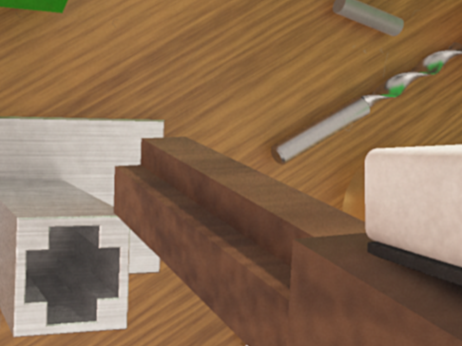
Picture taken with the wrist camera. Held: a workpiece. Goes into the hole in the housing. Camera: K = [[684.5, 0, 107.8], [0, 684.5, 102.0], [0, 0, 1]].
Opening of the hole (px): (73, 275)
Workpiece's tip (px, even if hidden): (160, 185)
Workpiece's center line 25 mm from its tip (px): (207, 219)
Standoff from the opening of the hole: 29.9 mm
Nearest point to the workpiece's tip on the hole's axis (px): (107, 310)
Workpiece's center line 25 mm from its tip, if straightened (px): (208, 202)
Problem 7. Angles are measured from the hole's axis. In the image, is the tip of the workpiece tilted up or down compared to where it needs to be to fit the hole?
up
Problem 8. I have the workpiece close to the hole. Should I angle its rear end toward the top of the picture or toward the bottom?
Top
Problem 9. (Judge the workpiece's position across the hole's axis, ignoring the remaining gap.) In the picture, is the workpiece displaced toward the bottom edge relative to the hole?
No
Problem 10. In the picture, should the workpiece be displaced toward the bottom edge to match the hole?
Yes
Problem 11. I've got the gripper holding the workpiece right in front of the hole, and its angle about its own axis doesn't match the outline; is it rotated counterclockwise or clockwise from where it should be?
It's rotated 3° counterclockwise from where it should be.
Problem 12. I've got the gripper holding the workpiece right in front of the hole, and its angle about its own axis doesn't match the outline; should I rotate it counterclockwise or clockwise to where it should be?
Rotate it 3° clockwise.
